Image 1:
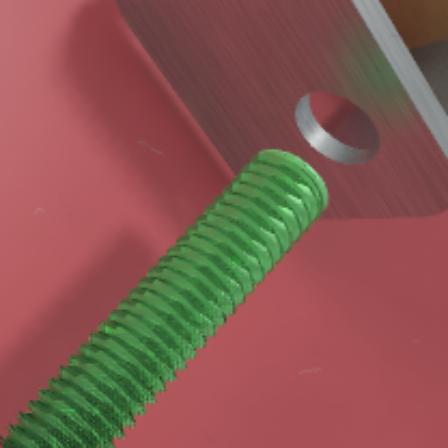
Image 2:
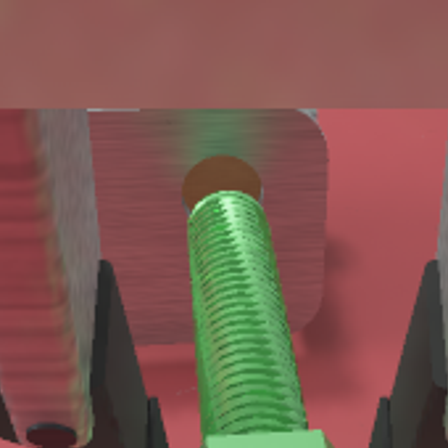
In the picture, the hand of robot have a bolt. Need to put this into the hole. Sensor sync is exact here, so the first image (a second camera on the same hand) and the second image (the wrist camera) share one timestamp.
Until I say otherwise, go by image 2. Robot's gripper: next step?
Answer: It's lined up and straight, so slide it straight in.
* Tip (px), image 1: (291, 181)
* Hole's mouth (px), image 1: (336, 129)
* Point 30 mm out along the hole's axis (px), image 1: (231, 243)
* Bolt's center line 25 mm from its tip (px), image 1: (202, 279)
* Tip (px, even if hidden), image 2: (227, 227)
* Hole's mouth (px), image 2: (222, 195)
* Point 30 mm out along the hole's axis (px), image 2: (231, 270)
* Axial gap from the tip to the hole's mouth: 13.5 mm
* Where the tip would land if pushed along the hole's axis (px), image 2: (224, 195)
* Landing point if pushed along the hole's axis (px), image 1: (336, 130)
